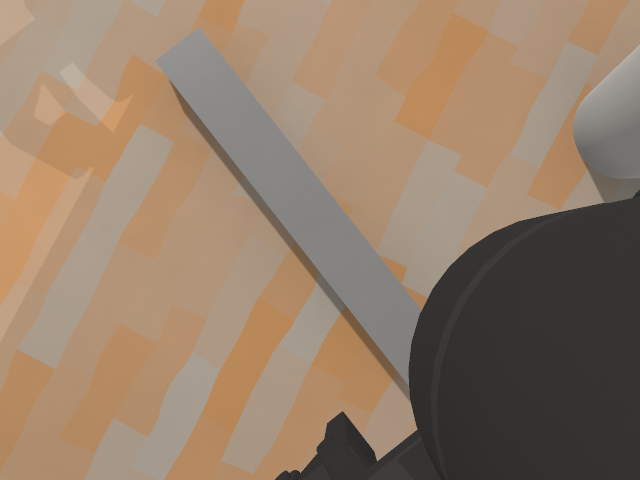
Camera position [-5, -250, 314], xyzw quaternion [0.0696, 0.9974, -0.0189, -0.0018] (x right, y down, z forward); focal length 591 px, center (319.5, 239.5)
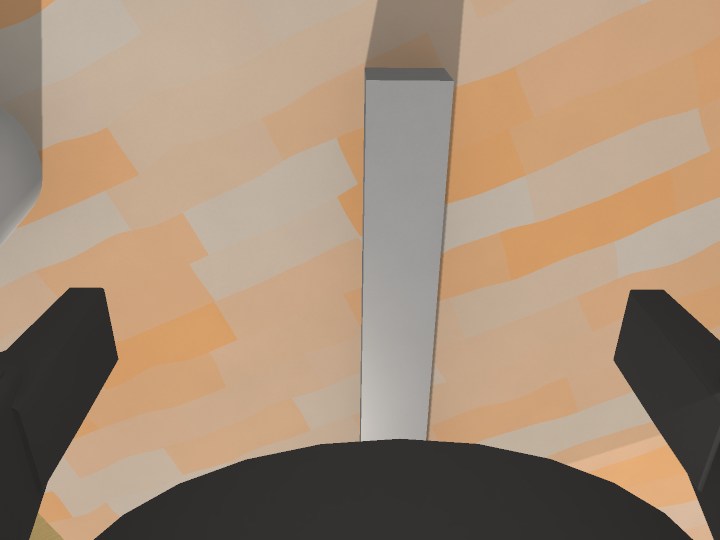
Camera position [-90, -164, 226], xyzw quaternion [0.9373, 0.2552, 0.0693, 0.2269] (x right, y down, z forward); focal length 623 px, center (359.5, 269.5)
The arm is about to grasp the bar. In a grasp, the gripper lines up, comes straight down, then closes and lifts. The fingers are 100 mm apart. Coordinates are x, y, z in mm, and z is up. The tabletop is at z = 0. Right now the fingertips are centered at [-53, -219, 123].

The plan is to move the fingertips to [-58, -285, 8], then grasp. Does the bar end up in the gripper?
No.

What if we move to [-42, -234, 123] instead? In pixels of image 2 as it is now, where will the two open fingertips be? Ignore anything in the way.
[135, 400] and [611, 400]

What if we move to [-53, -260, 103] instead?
[81, 401] and [482, 401]

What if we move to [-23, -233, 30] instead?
[270, 247] and [556, 249]
